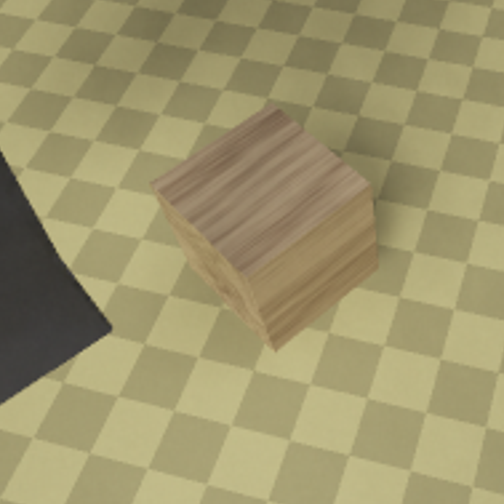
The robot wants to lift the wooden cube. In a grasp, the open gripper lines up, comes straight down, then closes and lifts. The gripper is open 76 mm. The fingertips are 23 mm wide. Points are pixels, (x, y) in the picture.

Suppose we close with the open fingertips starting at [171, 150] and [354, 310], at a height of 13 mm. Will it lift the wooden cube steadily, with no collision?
Yes
